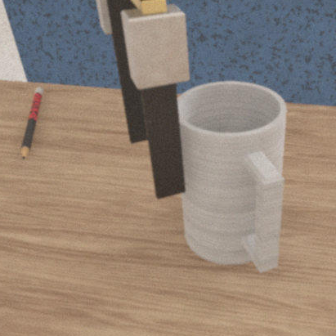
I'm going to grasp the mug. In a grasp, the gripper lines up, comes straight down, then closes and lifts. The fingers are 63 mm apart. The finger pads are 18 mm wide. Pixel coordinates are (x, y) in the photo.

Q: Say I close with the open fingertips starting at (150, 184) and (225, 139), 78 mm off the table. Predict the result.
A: It's held firmly, and lifts cleanly.
